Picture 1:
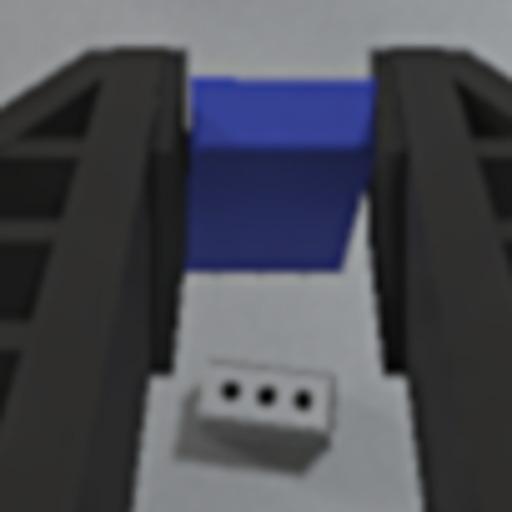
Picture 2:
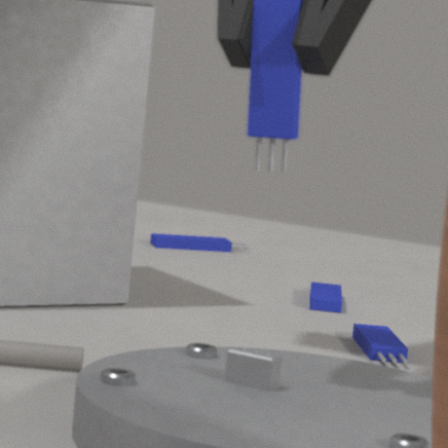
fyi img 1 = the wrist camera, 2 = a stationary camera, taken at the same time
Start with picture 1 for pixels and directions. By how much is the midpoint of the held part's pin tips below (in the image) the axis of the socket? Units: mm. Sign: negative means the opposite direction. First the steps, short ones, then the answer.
Bottom at (260, 267), socket at (267, 395)
Gap along the axis ≈ 33.8 mm
Pushed straight in, it lands at (268, 379)
Its miss has a component of 16.2 px up in the image
Scale that way ≈ 14.65 px/mm
Offset = 16.2 / 14.65 = 1.1 mm
Answer: -1.1

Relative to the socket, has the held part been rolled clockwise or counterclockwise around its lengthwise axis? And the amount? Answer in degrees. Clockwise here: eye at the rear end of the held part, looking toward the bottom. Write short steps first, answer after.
Across its bottom, its midline runs from (208, 267) to (312, 267)
Matched to the socket, that would run from (208, 260) to (311, 274)
So it's rolled about 7° counterclockwise
Answer: counterclockwise, 7 degrees

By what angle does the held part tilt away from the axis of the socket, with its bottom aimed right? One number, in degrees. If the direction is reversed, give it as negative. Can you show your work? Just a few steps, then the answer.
Bottom at (260, 267)
30 mm back along its center line: (282, 125)
If it were straight, that would be at (249, 120)
The difference has a component of 32.9 px right
At about 21.25 px/mm, that's 32.9 / 21.25 = 1.5 mm
Its rear end leans asin(1.5 / 30) = 3° that way, so its bottom points left
Answer: -3

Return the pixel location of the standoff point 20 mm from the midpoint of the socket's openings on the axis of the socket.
(262, 336)

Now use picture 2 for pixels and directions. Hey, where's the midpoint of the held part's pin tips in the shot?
(270, 171)

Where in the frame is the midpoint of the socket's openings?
(254, 352)

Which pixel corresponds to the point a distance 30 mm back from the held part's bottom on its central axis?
(279, 6)

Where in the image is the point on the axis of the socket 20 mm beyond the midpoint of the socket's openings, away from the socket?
(265, 245)

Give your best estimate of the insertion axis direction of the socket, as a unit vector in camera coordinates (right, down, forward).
[-0.09, 0.99, 0.11]

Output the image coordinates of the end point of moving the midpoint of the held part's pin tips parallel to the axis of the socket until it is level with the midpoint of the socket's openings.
(252, 353)
